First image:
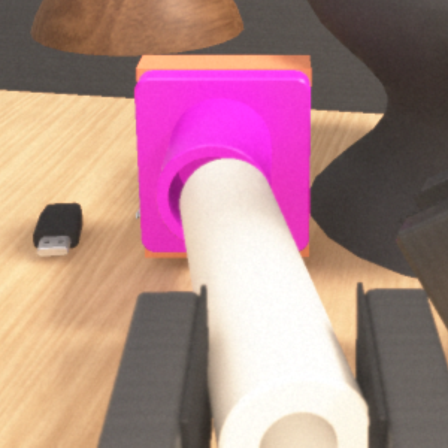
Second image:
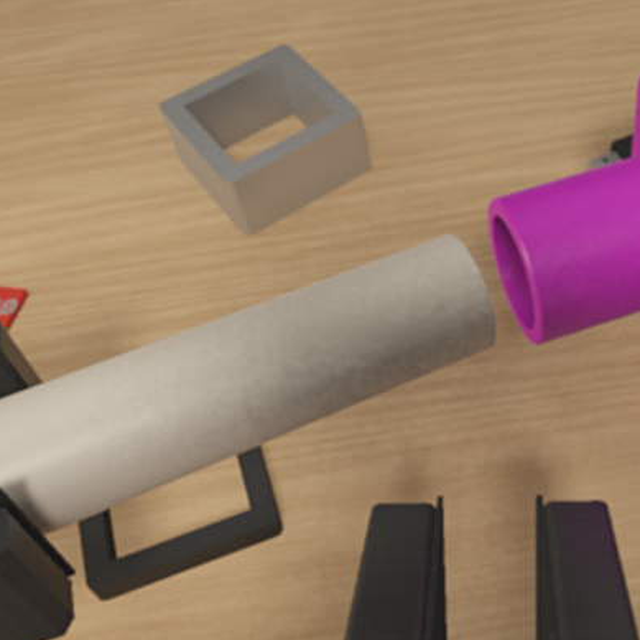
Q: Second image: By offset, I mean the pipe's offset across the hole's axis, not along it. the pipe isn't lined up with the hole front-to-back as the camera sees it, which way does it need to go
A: back, away from the camera
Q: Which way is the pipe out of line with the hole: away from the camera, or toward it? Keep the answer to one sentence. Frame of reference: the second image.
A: It is out of line toward the camera.
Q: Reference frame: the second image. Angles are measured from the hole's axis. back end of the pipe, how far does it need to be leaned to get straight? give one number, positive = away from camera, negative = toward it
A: +9°
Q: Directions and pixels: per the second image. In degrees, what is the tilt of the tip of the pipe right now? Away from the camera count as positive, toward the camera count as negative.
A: +9°
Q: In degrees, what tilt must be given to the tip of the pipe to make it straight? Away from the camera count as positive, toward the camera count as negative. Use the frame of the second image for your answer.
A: -9°
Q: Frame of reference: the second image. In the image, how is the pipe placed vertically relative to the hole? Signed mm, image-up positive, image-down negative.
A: -0.8 mm
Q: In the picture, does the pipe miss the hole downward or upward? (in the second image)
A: It misses downward in the picture.
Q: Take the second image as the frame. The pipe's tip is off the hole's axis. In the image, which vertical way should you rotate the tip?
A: Down
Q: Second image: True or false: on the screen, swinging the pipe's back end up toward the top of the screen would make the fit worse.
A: False
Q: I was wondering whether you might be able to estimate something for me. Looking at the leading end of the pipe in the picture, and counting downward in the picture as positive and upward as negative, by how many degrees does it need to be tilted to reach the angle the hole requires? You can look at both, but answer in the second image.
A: +4°
